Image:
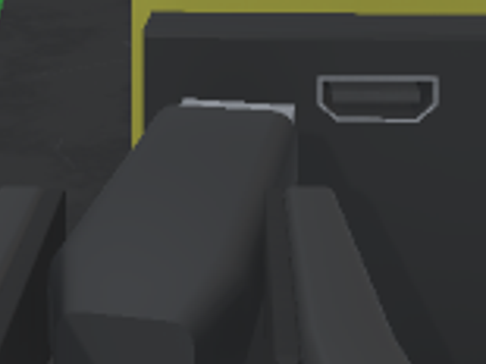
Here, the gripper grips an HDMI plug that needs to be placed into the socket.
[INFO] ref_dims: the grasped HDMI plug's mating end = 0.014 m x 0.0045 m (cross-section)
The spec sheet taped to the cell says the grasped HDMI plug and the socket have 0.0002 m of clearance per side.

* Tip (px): (239, 119)
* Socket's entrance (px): (377, 99)
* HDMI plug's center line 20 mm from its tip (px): (205, 189)
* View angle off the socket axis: 20 degrees
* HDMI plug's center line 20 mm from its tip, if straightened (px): (233, 190)
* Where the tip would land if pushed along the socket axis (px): (240, 106)
